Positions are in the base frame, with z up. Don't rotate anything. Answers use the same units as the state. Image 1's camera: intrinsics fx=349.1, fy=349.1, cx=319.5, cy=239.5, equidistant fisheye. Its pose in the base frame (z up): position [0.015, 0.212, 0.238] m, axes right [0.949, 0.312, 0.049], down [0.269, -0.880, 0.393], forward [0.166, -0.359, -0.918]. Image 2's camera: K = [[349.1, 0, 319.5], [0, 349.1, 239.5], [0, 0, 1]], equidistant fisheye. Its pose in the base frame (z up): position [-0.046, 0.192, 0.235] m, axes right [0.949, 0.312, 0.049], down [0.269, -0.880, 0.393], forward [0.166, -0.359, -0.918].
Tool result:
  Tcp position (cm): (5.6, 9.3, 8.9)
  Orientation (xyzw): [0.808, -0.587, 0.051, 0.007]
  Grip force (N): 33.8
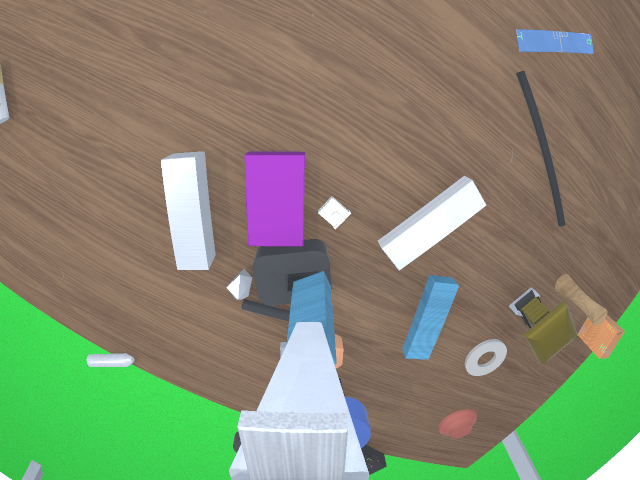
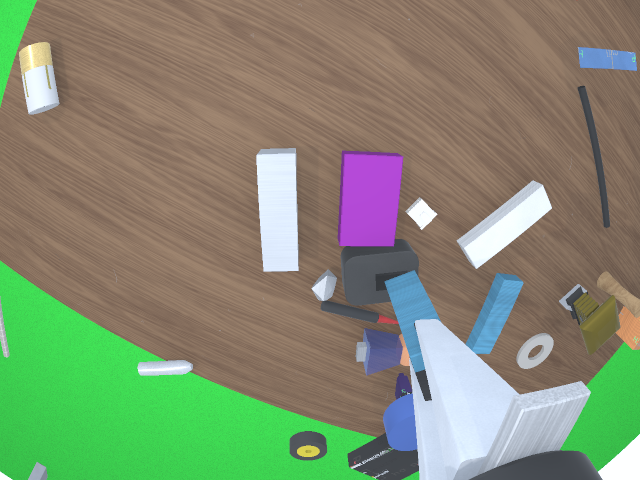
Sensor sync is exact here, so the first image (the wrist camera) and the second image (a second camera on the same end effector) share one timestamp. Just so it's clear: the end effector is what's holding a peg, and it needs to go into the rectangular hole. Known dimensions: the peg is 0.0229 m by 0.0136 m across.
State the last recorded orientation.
[0.808, -0.587, 0.051, 0.007]
